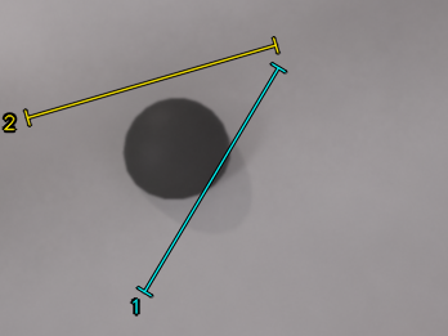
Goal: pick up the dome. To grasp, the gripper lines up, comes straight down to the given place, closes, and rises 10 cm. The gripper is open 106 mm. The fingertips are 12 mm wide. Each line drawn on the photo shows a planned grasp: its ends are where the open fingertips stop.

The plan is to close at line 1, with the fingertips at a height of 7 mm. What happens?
It slips out as the fingers close.
